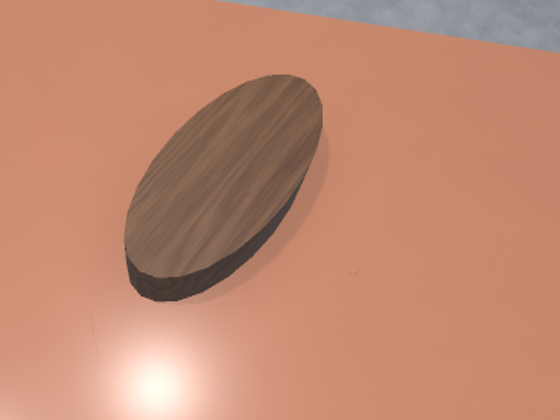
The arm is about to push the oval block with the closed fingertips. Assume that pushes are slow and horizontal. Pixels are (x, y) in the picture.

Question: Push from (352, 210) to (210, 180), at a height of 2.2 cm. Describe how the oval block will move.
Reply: It slides along with almost no turn.
